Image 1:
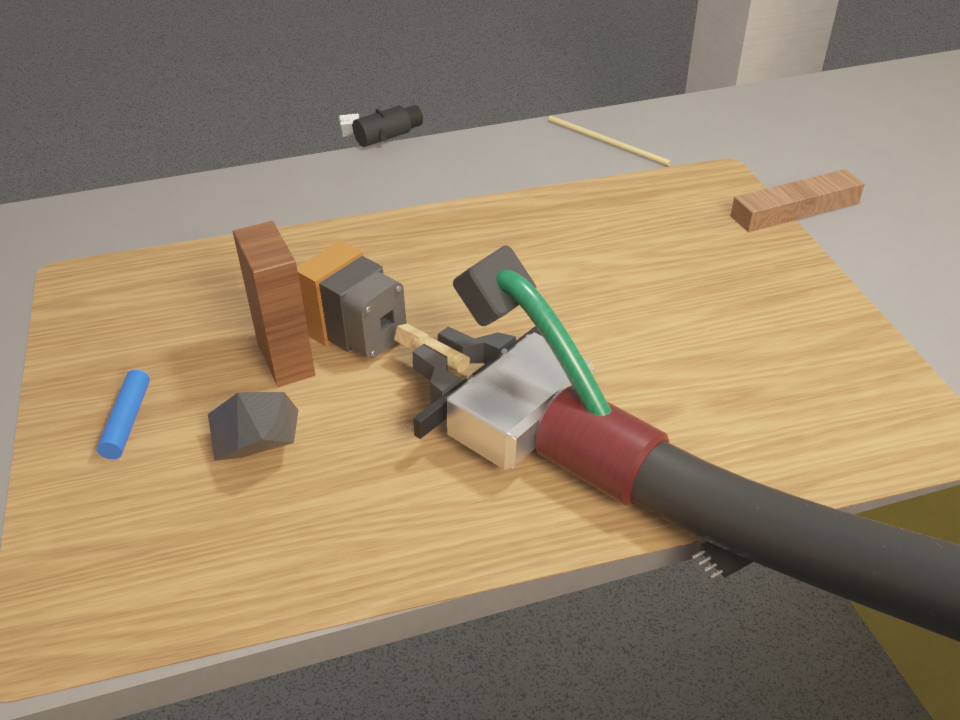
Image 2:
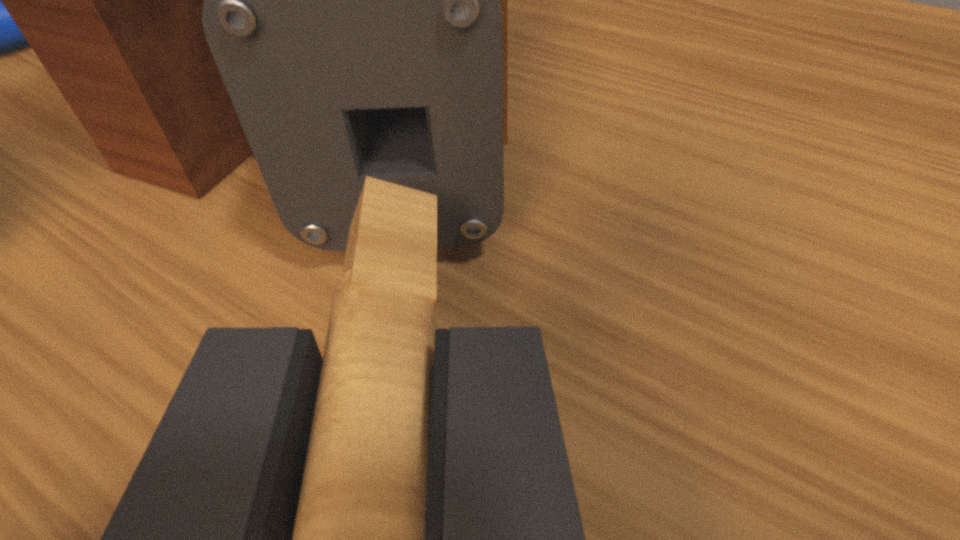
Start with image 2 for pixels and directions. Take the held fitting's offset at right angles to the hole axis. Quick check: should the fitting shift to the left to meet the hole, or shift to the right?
It should shift to the left.

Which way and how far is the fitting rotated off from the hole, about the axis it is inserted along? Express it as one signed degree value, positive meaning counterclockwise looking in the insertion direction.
-24.3°

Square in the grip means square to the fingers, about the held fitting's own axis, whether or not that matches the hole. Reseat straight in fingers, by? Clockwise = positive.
-21.6°

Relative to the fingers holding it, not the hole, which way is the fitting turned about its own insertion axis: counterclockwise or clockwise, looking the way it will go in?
Clockwise

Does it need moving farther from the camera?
No.

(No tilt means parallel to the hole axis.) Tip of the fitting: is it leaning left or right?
Left.

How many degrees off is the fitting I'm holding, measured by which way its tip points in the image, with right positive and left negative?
-2.0°

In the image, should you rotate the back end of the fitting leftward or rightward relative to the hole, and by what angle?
Leftward, 2.0°
